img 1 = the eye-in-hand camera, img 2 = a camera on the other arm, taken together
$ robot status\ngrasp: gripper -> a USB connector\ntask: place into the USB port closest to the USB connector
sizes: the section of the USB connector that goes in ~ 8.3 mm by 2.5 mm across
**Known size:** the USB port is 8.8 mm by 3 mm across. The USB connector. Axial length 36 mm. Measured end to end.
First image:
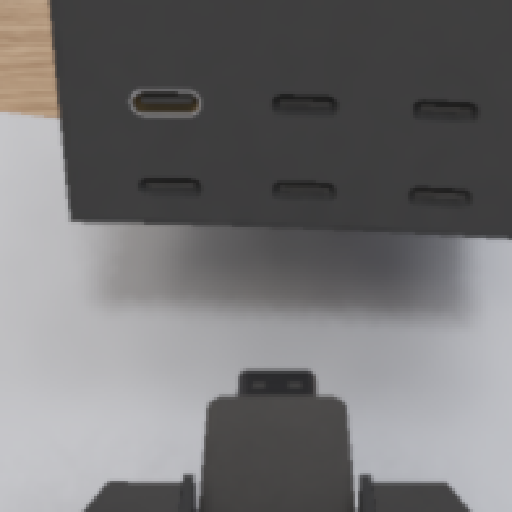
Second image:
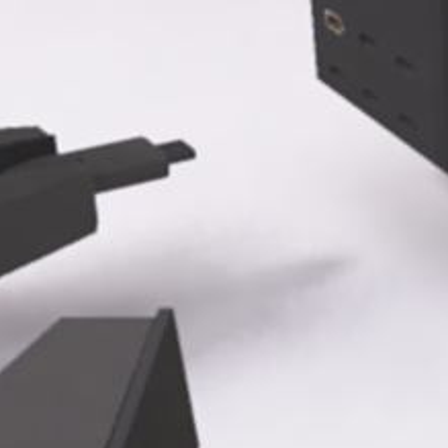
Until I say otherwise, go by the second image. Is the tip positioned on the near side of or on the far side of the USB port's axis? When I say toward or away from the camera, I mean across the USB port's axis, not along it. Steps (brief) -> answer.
The second image: tip at (188, 148), USB port at (371, 99)
The first image: tip at (277, 378), USB port at (304, 191)
Let g be the gap along the axis, d the offset away from the second image's camera, and s the offset downward in the second image
s ≈ 2.3 mm
In the second image it looks 38.4 mm out along the axis: 0.93 g + 0.37 d = 38.4
In the first image it looks 0.4 mm across the axis (right is positive): -0.87 d + 0.5 s = 0.4
Solving: g = 40.9 mm, d = 0.9 mm
Answer: Far side
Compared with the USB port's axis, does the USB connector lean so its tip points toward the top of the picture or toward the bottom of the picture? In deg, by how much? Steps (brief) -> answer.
Tip at (188, 148)
10 mm back along its center line: (142, 159)
If it were straight, that would be at (140, 158)
The difference has a component of 0.8 px toward the bottom of the picture
At about 5.03 px/mm, that's 0.8 / 5.03 = 0.2 mm
Its tail end leans asin(0.2 / 10) = 1° that way, so its tip points toward the top of the picture
Answer: 1° up
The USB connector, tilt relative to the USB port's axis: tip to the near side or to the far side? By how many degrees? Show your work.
Tip at (188, 148)
10 mm back along its center line: (142, 159)
If it were straight, that would be at (140, 158)
The difference has a component of 1.1 px to the near side
At about 1.15 px/mm, that's 1.1 / 1.15 = 1.0 mm
Its tail end leans asin(1.0 / 10) = 6° that way, so its tip points to the far side
Answer: 6° to the far side
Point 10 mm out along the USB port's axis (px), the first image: (298, 225)
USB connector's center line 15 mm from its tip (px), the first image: (277, 464)
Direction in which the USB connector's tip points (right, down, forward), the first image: [0.03, -0.58, 0.81]
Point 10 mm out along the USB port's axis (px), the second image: (328, 108)
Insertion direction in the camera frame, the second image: [0.87, -0.23, 0.43]
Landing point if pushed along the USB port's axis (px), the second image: (372, 110)
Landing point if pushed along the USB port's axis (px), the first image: (304, 208)
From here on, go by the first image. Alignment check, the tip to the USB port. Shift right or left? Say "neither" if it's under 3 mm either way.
neither
